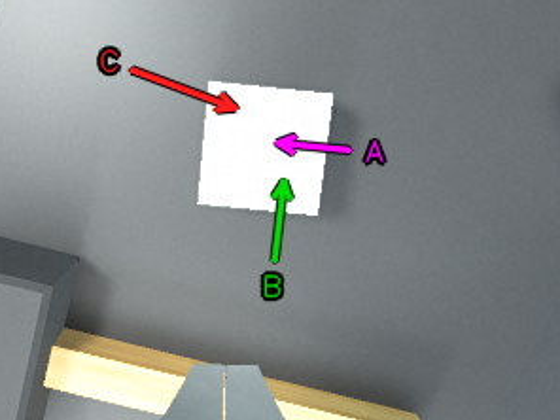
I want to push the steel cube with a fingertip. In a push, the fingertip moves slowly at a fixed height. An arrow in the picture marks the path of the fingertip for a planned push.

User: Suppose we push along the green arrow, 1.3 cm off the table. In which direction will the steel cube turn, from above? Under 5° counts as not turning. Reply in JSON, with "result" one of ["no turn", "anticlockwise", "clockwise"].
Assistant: {"result": "anticlockwise"}
